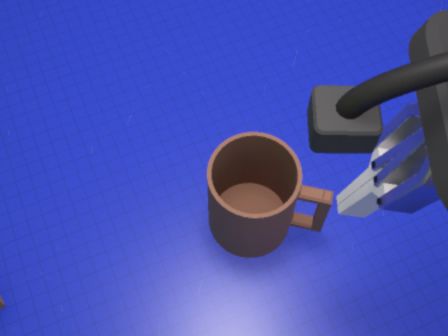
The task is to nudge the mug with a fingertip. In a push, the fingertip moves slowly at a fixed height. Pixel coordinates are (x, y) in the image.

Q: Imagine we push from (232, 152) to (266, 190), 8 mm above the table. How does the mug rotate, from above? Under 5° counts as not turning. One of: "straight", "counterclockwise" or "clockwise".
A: clockwise
